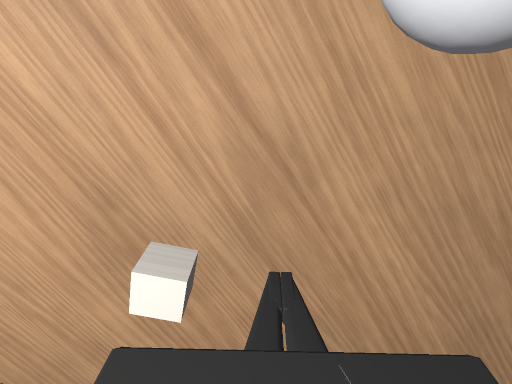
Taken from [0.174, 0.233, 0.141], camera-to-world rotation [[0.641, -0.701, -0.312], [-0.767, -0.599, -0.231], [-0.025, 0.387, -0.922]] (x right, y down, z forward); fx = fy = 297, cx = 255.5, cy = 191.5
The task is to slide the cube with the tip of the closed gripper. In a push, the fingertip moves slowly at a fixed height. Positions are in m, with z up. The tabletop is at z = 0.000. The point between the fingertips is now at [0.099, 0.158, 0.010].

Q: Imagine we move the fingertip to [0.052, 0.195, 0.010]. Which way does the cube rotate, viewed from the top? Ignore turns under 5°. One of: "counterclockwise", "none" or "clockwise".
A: clockwise

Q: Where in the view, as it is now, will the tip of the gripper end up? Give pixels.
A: [174, 295]
